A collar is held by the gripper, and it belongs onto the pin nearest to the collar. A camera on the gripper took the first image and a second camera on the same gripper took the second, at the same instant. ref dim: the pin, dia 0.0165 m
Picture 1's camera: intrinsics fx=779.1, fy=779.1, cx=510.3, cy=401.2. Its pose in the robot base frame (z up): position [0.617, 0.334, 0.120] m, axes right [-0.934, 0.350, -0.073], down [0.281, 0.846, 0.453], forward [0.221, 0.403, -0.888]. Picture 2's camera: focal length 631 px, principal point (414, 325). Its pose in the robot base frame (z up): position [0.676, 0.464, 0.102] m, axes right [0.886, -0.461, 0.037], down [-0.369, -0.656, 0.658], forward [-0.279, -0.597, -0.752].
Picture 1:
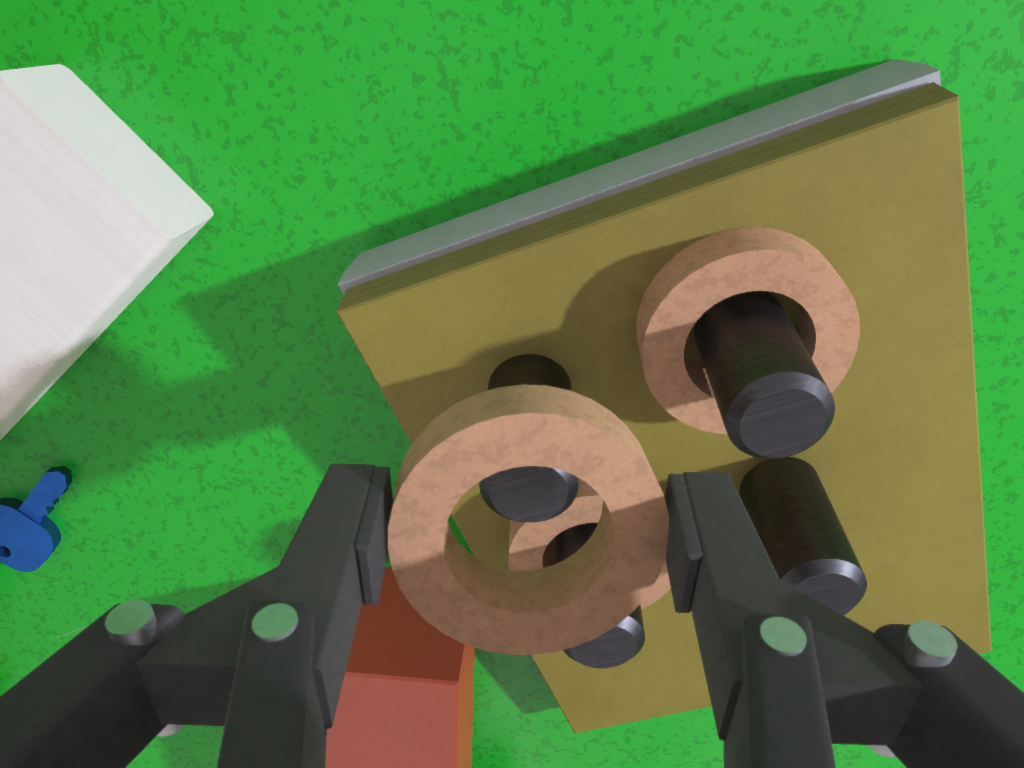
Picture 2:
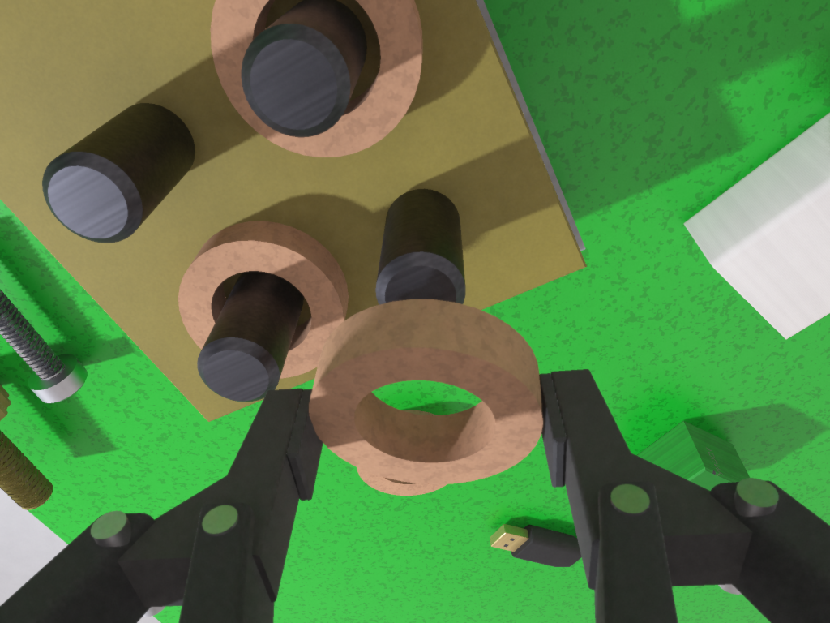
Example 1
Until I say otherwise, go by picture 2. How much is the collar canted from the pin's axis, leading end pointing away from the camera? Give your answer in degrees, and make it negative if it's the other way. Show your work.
Leading end at (428, 376)
10 mm back along its center line: (424, 424)
If it were straight, that would be at (427, 416)
The difference has a component of 9.8 px further from the camera
At about 4.63 px/mm, that's 9.8 / 4.63 = 2.1 mm
Its back end leans asin(2.1 / 10) = 12° that way, so its leading end points nearer to the camera
So: -12
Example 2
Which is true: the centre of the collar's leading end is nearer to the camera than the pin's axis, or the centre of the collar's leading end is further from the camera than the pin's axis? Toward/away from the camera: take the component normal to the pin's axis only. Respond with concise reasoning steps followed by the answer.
Picture 2: leading end at (428, 376), pin at (420, 297)
Picture 1: leading end at (524, 504), pin at (528, 493)
Let g be the gap along the axis, d the offset away from picture 2's camera, and s the offset to the right in picture 2
s ≈ 1.7 mm
In picture 2 it looks 13.6 mm out along the axis: 0.53 g + 0.85 d - 0.01 s = 13.6
In picture 1 it looks 1.7 mm out along the axis: 0.66 g - 0.75 d - 0.1 s = 1.7
Solving: g = 12.3 mm, d = 8.3 mm
So: Further
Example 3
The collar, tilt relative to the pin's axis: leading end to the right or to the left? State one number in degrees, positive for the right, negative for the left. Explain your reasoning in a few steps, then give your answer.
Leading end at (428, 376)
10 mm back along its center line: (424, 424)
If it were straight, that would be at (427, 416)
The difference has a component of 3.1 px to the left
At about 6.24 px/mm, that's 3.1 / 6.24 = 0.5 mm
Its back end leans asin(0.5 / 10) = 3° that way, so its leading end points to the right
So: 3
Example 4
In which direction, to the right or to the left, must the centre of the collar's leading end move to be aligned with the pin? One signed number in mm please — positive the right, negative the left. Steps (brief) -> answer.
Leading end at (428, 376), pin at (420, 297)
Gap along the axis ≈ 12.3 mm
Pushed straight on, it lands at (428, 335)
Its miss has a component of 9.0 px to the right
Scale that way ≈ 5.41 px/mm
Offset = 9.0 / 5.41 = 1.7 mm
So: -1.7
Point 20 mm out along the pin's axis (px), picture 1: (527, 585)
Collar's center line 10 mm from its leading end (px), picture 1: (529, 542)
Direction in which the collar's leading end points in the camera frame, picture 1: [-0.05, -0.38, 0.92]
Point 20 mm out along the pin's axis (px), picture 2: (418, 365)
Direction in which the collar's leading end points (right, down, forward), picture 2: [0.08, -0.72, 0.69]
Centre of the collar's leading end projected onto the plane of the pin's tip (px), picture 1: (525, 452)
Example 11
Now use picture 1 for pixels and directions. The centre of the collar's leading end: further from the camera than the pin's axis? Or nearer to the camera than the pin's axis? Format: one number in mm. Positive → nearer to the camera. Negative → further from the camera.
8.5
